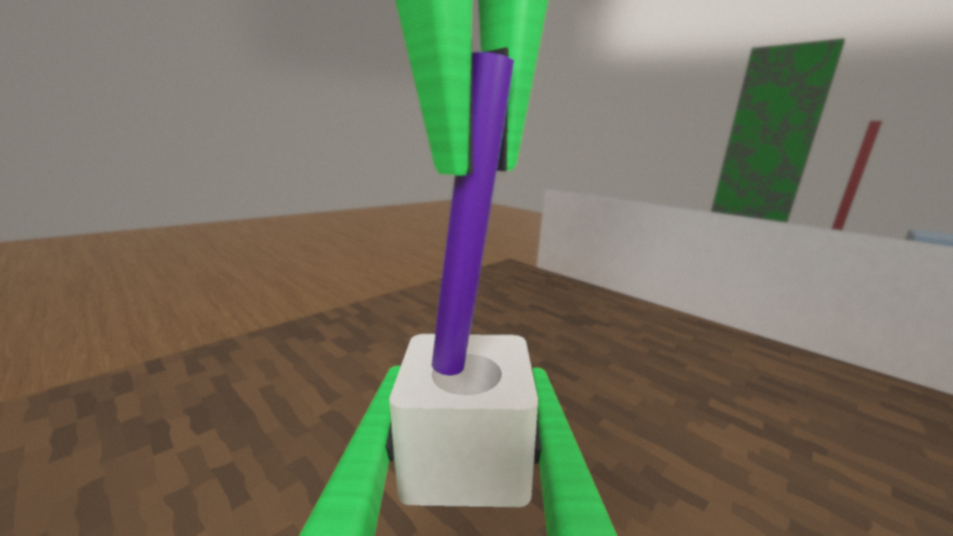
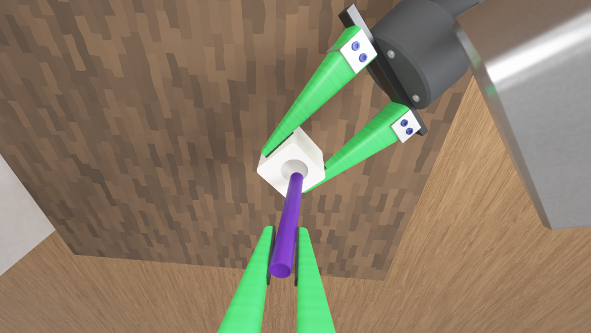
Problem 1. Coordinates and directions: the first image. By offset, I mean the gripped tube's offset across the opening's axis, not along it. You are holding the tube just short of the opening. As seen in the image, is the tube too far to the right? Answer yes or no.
No
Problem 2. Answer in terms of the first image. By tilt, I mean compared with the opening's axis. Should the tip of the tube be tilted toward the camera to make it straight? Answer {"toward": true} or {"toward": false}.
{"toward": true}
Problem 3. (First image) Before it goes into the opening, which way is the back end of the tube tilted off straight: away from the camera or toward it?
The back end is tilted 3° toward the camera.
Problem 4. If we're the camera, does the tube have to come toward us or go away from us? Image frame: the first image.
toward us
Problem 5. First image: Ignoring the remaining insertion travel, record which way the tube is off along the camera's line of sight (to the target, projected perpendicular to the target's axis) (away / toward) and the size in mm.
Away, 2.7 mm
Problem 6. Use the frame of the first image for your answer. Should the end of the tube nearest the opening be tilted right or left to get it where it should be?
right
